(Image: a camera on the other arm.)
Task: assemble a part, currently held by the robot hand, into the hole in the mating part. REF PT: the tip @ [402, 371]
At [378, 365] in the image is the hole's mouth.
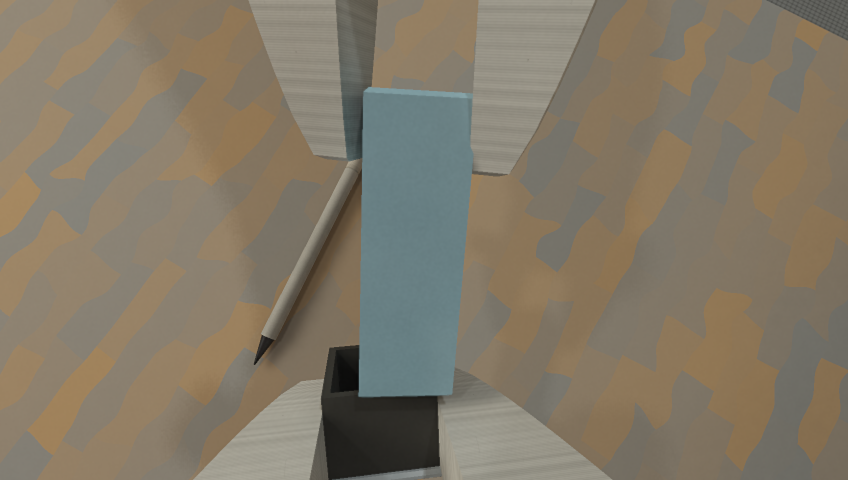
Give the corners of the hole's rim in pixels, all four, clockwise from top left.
[336, 350], [416, 342], [427, 383], [330, 393]
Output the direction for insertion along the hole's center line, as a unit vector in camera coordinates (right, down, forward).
[0.04, 0.98, 0.21]
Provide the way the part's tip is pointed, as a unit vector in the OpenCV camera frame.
[-0.06, 0.95, 0.30]
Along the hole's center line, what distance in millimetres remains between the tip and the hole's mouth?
2.0 mm
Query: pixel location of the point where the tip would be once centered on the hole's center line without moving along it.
[377, 358]
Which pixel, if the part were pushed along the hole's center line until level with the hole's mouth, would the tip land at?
[403, 379]
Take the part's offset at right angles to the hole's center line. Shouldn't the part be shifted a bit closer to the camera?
No
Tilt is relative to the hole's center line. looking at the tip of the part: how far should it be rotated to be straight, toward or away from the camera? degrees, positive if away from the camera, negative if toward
-6°
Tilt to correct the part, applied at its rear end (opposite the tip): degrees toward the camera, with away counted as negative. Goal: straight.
-6°
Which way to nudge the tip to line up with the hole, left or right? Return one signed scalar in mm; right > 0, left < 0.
-6.1
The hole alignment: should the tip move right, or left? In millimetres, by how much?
6.1 mm left
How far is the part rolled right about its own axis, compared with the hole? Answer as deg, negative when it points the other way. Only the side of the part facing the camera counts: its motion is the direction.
-1
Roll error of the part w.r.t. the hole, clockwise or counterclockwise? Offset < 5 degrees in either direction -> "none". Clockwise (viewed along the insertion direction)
none
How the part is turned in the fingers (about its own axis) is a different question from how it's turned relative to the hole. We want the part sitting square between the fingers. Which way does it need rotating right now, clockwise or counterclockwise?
It needs rotating clockwise, by 23°.
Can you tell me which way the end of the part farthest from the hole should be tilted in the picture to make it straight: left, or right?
Left
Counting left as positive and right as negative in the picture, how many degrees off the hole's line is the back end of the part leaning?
-5°
